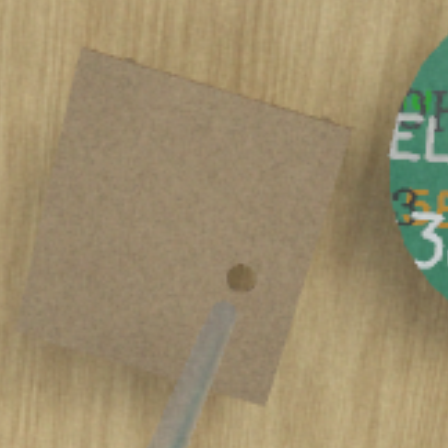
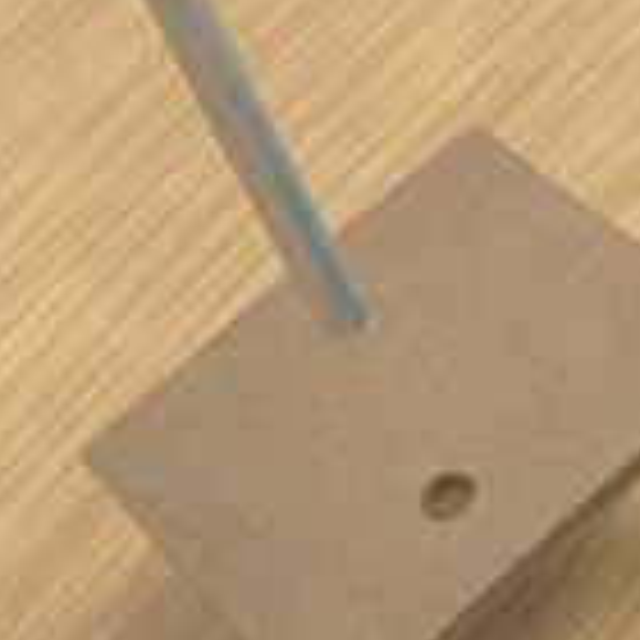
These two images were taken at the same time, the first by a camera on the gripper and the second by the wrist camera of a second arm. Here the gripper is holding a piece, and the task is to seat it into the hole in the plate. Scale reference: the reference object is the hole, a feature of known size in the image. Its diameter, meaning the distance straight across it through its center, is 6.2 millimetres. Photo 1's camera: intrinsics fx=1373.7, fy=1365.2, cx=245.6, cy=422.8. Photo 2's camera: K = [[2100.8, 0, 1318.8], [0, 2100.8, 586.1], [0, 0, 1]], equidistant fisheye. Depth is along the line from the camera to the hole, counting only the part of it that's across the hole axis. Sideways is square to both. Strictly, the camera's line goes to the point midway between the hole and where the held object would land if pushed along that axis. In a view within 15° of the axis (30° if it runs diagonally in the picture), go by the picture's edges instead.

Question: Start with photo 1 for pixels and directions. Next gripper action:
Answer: It's lined up and straight, so push it straight in.
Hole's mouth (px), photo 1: [241, 278]
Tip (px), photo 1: [223, 314]
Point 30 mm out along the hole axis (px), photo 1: [224, 317]
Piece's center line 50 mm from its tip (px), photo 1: [187, 400]
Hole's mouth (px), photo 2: [447, 496]
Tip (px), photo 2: [345, 318]
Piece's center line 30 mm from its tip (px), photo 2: [224, 89]
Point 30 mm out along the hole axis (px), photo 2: [341, 308]
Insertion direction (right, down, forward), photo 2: [0.01, 0.54, 0.84]
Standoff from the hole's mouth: 28.2 mm
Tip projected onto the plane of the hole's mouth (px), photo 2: [444, 494]
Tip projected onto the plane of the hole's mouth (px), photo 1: [239, 278]
